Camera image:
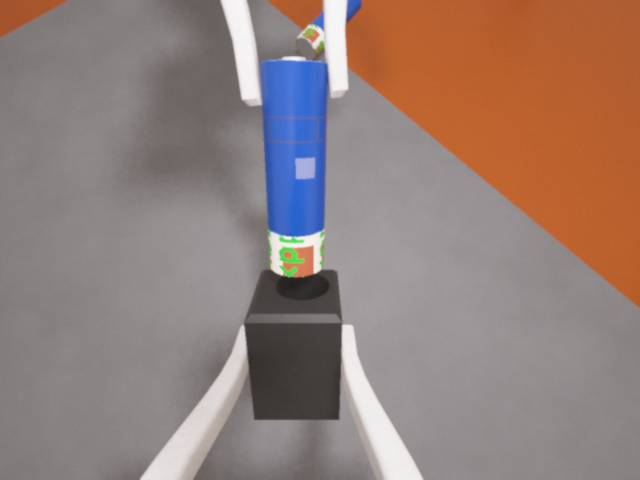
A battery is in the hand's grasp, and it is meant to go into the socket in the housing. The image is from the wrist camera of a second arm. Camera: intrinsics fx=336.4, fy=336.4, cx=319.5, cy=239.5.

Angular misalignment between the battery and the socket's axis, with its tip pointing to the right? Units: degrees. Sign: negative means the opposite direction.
-1

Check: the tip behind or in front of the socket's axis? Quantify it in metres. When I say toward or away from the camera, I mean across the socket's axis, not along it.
In front, 0.0016 m
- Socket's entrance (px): (302, 285)
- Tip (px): (296, 264)
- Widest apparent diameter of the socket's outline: 55 px
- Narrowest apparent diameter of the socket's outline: 28 px
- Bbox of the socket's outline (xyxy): [274, 272, 329, 300]
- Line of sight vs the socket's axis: 59°
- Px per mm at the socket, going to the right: 2.5
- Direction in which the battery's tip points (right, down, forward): [-0.01, 0.92, 0.39]
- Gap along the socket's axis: 0.0104 m
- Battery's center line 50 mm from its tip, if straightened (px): (292, 130)
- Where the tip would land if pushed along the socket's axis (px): (297, 287)
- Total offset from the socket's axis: 0.0025 m
